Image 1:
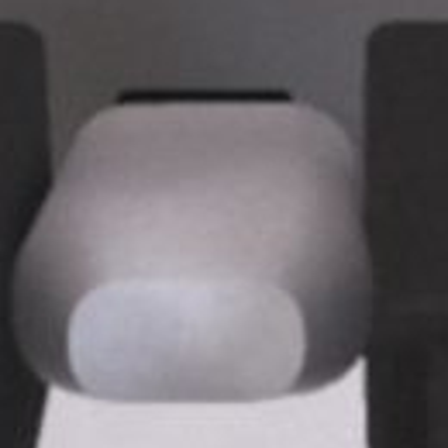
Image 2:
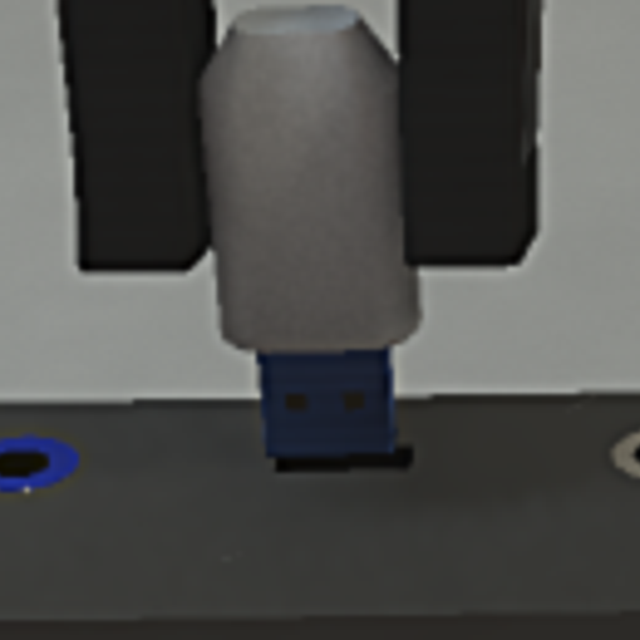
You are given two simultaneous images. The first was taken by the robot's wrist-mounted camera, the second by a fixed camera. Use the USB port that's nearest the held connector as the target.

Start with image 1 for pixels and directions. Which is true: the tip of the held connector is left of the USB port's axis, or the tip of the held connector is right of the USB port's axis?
right
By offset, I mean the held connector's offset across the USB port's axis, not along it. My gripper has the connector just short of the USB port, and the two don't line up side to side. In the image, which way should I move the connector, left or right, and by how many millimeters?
Left, 1.1 mm
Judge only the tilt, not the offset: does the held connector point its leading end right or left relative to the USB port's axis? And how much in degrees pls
1.0° left
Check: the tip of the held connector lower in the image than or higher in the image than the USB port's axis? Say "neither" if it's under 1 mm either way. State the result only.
neither
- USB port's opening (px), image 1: (204, 125)
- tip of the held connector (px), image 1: (219, 134)
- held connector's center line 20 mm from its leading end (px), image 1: (207, 210)
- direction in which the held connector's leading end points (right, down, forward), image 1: [-0.02, -0.04, 1.00]
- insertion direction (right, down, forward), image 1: [0.00, -0.05, 1.00]
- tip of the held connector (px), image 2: (332, 446)
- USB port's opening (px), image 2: (344, 458)
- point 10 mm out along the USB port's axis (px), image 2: (338, 361)
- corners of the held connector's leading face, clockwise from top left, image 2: (269, 437), (398, 433), (394, 455), (265, 459)
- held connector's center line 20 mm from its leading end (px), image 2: (315, 251)
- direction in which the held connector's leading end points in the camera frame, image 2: [0.05, 0.91, 0.42]
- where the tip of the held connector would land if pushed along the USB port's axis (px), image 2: (332, 457)
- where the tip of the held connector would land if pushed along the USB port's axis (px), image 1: (219, 131)
